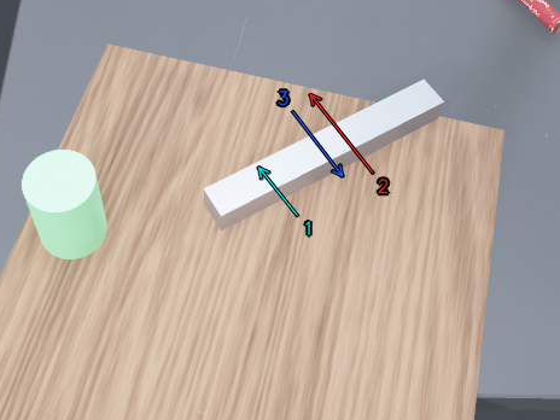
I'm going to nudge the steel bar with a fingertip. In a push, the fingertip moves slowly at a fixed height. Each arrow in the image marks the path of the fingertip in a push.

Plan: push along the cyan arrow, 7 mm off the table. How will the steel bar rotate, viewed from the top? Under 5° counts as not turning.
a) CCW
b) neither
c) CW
c
